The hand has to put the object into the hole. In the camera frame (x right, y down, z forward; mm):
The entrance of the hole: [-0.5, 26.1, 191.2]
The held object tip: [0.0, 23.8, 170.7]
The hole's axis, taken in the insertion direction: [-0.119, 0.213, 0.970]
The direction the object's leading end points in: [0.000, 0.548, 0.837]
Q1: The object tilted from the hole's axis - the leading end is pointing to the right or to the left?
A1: Right

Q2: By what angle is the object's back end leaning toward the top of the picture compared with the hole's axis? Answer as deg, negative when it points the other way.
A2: 21

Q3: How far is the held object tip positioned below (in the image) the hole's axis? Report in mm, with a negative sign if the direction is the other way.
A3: 2.2

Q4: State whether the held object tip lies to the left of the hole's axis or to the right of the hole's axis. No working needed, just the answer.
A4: Left
